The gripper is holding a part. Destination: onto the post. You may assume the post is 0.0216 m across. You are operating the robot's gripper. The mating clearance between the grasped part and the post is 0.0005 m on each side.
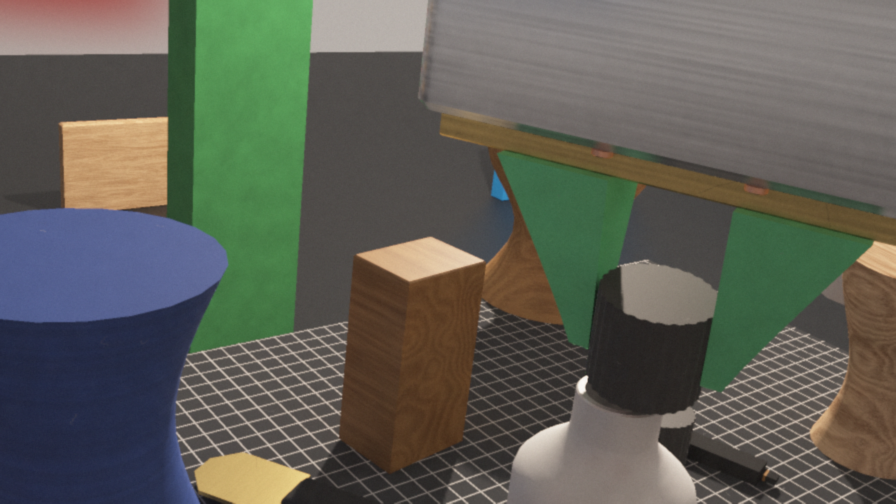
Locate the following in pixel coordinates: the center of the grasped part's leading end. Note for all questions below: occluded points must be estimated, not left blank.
(642, 379)
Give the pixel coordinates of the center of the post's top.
(621, 393)
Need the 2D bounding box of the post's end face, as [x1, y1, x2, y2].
[578, 372, 663, 415]
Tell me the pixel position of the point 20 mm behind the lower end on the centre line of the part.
(656, 309)
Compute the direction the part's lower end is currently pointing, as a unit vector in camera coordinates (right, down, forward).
[-0.07, 0.88, 0.47]
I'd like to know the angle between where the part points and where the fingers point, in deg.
8 degrees
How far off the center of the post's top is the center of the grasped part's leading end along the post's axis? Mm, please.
4 mm
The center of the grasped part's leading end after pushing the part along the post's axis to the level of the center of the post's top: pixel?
(639, 393)
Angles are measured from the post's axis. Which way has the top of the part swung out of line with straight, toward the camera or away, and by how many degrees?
Toward the camera, 8°
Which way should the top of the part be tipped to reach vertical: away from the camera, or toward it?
away
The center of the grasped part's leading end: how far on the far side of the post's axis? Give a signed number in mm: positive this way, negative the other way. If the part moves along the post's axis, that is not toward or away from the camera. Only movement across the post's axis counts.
2
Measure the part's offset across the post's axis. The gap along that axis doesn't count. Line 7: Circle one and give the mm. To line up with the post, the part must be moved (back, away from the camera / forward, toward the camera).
Forward, toward the camera, 2 mm
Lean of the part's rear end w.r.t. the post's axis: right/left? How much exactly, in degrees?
0 degrees
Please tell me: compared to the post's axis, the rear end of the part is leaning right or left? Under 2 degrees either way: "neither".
neither
